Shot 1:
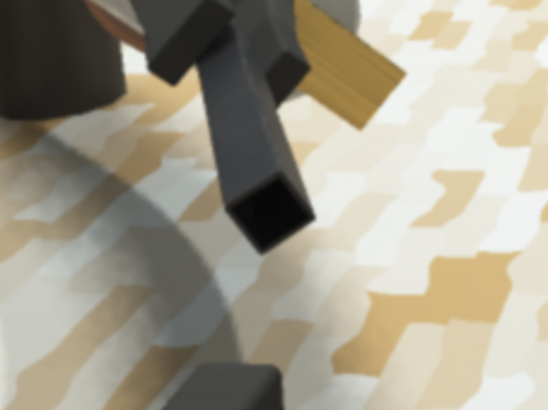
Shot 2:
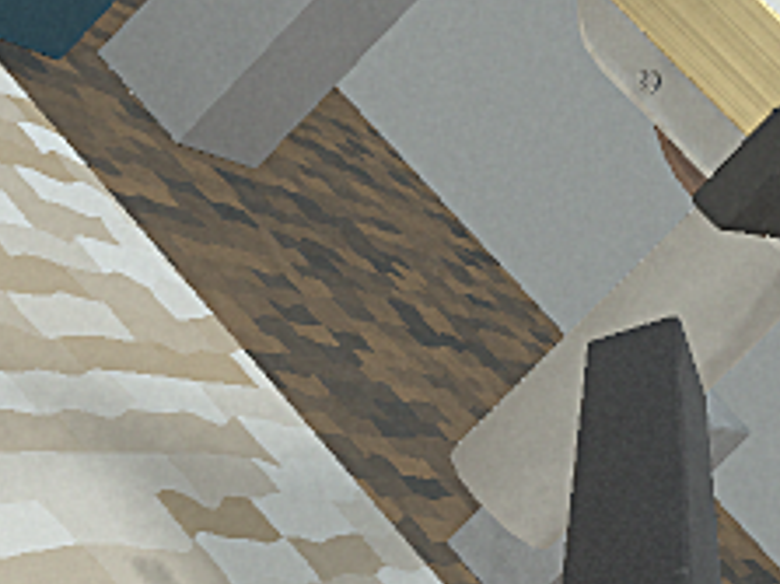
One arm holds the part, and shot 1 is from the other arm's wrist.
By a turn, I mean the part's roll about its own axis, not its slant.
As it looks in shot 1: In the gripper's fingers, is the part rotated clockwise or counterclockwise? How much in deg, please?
Clockwise, 19.0 degrees
